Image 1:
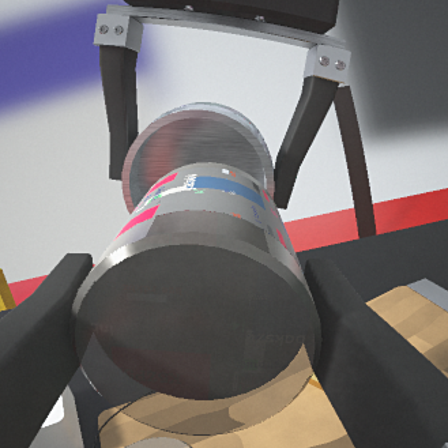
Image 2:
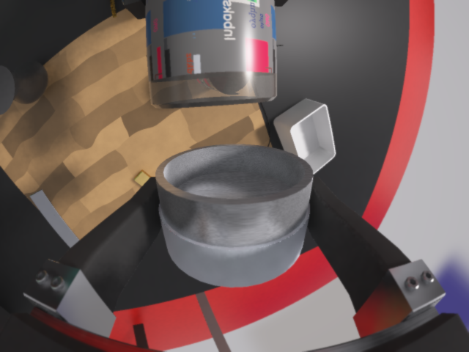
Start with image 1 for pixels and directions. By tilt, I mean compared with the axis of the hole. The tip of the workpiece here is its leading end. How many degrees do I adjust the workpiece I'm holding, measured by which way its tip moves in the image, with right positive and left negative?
1.5°
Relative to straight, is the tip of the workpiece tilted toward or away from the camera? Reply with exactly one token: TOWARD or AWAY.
AWAY
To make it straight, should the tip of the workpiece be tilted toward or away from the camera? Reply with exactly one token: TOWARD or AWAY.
TOWARD
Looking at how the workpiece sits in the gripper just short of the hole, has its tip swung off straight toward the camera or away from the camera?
Its tip has swung 1.9° away from the camera.
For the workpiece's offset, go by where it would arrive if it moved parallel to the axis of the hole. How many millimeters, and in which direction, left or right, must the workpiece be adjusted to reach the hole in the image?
11 mm, left
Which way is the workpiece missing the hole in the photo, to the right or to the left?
It's missing it to the right.
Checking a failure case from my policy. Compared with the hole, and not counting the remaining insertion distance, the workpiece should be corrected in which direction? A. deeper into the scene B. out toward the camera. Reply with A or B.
B
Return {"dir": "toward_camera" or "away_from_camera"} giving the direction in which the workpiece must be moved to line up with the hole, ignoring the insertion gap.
{"dir": "toward_camera"}
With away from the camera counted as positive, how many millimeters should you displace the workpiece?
-9 mm
